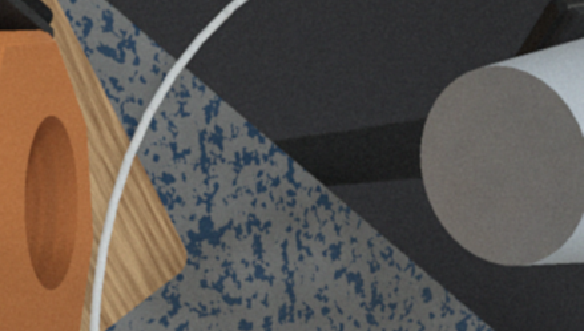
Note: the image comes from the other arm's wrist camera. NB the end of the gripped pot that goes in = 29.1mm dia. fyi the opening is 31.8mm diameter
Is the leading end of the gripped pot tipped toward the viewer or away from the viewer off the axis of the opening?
Toward
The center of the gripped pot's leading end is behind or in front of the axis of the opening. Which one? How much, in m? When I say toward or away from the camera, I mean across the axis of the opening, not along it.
0.000 m
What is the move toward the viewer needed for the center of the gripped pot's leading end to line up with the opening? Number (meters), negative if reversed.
0.000
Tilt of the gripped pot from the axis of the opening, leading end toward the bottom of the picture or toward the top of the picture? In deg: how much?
Down, 9 degrees
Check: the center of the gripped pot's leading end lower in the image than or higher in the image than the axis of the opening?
Higher
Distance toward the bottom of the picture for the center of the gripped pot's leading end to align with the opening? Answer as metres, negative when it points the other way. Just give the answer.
0.005
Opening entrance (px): [54, 203]
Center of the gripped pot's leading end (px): [492, 167]
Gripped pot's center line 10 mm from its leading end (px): [555, 156]
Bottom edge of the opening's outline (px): [54, 289]
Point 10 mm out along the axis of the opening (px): [108, 203]
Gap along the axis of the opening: 0.067 m
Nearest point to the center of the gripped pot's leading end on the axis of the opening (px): [492, 204]
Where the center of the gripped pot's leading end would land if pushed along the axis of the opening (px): [54, 173]
